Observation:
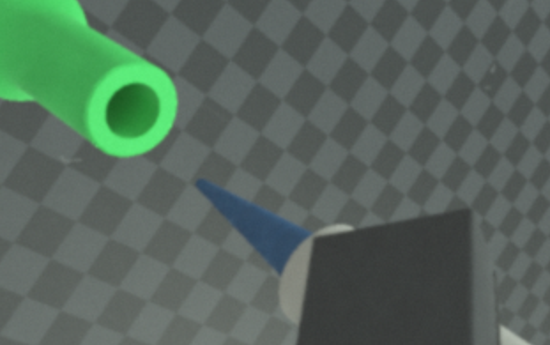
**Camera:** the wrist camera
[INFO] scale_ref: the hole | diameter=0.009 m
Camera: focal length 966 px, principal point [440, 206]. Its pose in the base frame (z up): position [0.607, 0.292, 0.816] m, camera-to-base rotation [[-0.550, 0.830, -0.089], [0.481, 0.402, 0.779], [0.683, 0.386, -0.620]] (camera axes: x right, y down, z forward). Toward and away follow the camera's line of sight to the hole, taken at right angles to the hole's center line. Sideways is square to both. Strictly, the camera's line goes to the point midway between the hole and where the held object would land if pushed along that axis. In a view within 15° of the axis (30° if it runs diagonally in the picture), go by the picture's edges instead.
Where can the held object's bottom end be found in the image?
[200, 183]

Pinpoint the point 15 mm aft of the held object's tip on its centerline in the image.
[260, 227]

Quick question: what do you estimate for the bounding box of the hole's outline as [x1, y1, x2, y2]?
[104, 82, 160, 138]

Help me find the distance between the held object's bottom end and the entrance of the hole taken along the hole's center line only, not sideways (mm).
19.5

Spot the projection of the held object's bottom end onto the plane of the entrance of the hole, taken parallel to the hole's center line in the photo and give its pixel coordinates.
[132, 135]

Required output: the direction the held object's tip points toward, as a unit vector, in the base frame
[-0.01, -0.01, -1.00]

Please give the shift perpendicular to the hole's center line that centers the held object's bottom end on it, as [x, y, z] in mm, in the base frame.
[-3.2, -2.4, 0.0]

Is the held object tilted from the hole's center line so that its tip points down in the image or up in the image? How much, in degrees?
1° up

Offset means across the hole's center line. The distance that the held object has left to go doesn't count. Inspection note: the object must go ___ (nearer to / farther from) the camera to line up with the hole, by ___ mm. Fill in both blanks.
Nearer to, 2.5 mm

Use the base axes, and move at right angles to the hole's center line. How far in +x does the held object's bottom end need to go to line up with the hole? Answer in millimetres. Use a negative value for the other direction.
-3.2

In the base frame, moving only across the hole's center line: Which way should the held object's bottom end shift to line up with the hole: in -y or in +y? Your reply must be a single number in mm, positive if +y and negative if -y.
-2.4

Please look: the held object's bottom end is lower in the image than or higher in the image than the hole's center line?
Lower

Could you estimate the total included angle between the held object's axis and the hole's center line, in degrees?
1
